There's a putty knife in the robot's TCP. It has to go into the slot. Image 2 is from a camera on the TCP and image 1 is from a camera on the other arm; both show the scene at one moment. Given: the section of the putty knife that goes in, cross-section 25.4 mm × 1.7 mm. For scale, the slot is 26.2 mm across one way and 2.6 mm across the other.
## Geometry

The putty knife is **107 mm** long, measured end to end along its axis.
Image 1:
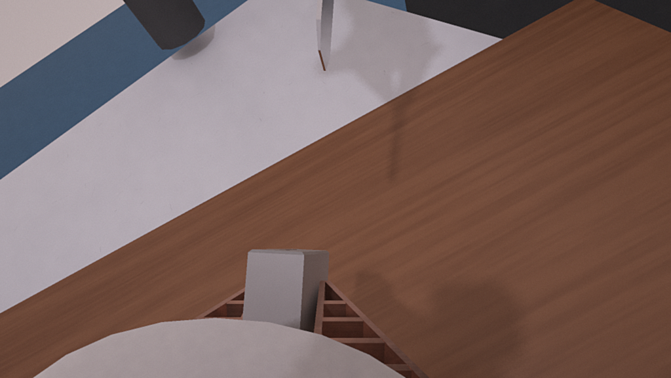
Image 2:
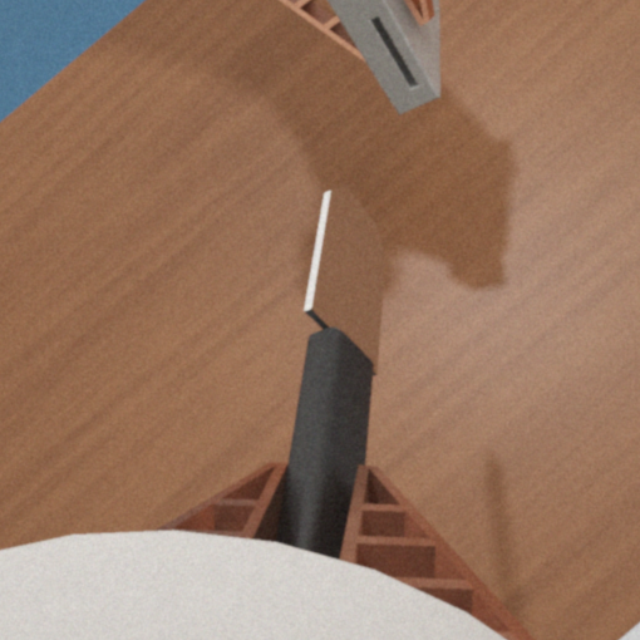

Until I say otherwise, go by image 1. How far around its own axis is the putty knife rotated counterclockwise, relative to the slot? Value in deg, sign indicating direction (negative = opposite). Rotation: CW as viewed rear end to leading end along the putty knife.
1
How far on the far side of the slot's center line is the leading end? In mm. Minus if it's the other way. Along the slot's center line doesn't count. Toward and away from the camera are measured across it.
-2
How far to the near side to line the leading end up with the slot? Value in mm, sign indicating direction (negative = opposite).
-2
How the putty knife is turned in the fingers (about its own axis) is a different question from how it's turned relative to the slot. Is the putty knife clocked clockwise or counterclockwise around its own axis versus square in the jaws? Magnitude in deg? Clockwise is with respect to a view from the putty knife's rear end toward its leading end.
Counterclockwise, 30°
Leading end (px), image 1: (322, 61)
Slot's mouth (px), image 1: (292, 249)
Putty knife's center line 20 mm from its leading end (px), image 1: (325, 11)
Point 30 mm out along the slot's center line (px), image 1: (298, 163)
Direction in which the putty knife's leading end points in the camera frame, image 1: [-0.06, 0.98, -0.16]
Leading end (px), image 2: (359, 205)
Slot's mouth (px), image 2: (395, 54)
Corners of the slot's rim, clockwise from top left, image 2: (370, 20), (378, 17), (418, 86), (410, 89)
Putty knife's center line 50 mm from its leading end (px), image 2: (339, 372)
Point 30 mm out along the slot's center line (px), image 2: (391, 109)
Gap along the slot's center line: 68 mm
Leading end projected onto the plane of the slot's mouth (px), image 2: (375, 61)
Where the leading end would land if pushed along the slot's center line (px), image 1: (311, 250)
